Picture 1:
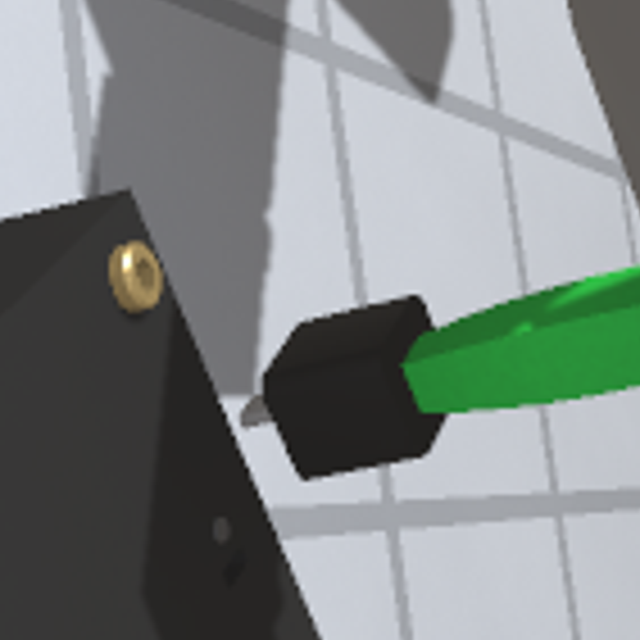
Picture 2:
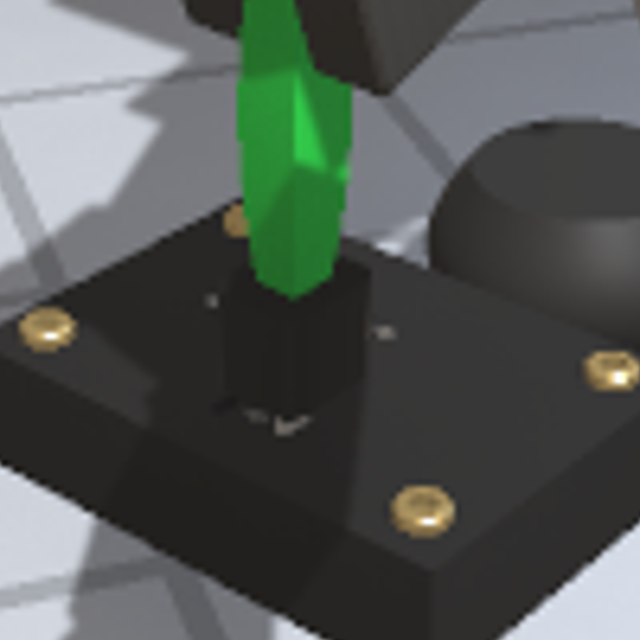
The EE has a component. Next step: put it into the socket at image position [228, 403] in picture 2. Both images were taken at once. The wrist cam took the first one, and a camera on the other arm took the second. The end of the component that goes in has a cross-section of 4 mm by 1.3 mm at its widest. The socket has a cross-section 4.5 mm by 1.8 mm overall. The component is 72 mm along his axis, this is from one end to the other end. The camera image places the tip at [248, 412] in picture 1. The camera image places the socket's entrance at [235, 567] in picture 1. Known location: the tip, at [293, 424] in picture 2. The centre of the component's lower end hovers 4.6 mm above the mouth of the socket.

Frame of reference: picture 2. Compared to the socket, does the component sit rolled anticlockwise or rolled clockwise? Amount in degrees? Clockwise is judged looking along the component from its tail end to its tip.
Can't tell exactly from this view: probably between 24 degrees clockwise and 12 degrees anticlockwise. I'd look again from closer, or from another side.
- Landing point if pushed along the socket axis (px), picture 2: [294, 466]
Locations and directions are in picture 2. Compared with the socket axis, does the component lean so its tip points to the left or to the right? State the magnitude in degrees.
Left, 1 degree
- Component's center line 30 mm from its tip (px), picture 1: [595, 335]
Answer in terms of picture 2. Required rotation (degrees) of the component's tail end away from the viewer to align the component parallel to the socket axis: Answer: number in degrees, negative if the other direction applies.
2
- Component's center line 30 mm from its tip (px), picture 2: [295, 130]
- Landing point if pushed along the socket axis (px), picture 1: [199, 421]
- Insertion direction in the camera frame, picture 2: [-0.01, 0.87, 0.49]
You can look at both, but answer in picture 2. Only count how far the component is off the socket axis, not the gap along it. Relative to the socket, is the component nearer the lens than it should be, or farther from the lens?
Nearer
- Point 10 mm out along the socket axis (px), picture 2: [225, 313]
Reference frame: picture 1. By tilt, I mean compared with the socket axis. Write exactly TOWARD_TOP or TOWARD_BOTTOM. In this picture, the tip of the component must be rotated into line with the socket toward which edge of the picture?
TOWARD_TOP
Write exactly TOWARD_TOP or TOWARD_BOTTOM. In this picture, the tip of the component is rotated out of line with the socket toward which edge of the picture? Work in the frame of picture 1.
TOWARD_BOTTOM
